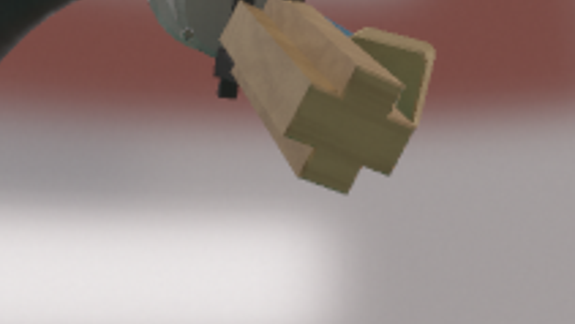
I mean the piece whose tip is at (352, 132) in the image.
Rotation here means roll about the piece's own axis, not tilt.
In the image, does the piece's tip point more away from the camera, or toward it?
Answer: toward
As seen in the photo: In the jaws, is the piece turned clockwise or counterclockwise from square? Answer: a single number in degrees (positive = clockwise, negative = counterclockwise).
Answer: +17
